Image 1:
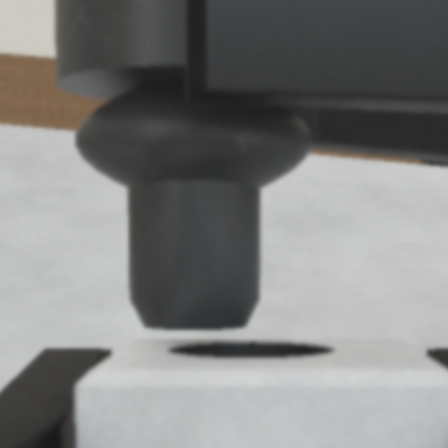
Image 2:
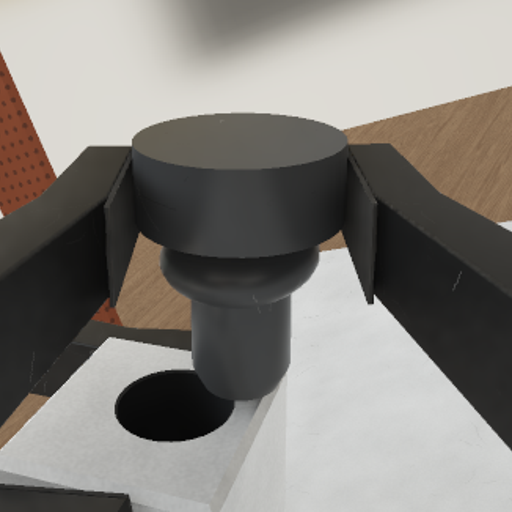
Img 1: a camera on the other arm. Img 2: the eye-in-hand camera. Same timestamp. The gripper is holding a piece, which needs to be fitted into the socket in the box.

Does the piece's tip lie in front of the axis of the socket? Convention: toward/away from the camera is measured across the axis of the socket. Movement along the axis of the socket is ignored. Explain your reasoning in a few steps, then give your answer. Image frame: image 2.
Image 2: tip at [241, 377], socket at [175, 402]
Image 1: tip at [195, 326], socket at [251, 349]
Let g be the gap along the axis, d the offset away from image 2's camera, and s the offset to the right in image 2
s ≈ 12.6 mm
In image 2 it looks 3.7 mm out along the axis: 0.82 g + 0.57 d - 0.03 s = 3.7
In image 1 it looks -8.0 mm across the axis (right is positive): -0.94 d - 0.35 s = -8.0
Solving: g = 2.3 mm, d = 3.8 mm
Answer: No
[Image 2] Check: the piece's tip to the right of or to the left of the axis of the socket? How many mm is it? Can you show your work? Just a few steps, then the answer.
Tip at [241, 377], socket at [175, 402]
Gap along the axis ≈ 2.3 mm
Pushed straight in, it lands at [241, 388]
Its miss has a component of 66.5 px to the right
Scale that way ≈ 5.29 px/mm
Offset = 66.5 / 5.29 = 12.6 mm
Answer: 12.6 mm right
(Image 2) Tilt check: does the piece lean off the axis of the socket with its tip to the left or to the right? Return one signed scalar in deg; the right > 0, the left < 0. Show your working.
Tip at [241, 377]
30 mm back along its center line: [240, 231]
If it were straight, that would be at [241, 231]
The difference has a component of 1.1 px to the left
At about 5.5 px/mm, that's 1.1 / 5.5 = 0.2 mm
Its rear end leans asin(0.2 / 30) = 0° that way
Answer: 0
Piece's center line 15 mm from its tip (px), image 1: [194, 220]
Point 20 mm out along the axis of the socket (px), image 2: [172, 305]
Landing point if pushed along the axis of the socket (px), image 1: [195, 342]
